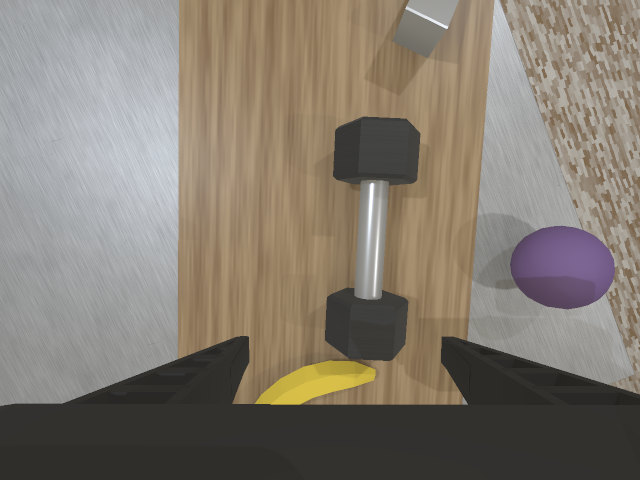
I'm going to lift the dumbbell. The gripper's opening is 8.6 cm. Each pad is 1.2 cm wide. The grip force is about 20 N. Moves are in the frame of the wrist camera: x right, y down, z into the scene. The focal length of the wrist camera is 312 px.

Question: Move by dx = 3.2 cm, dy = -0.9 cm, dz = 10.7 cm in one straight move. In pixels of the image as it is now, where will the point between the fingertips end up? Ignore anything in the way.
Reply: (374, 290)

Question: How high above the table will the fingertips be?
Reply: 6.0 cm

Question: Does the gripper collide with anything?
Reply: No
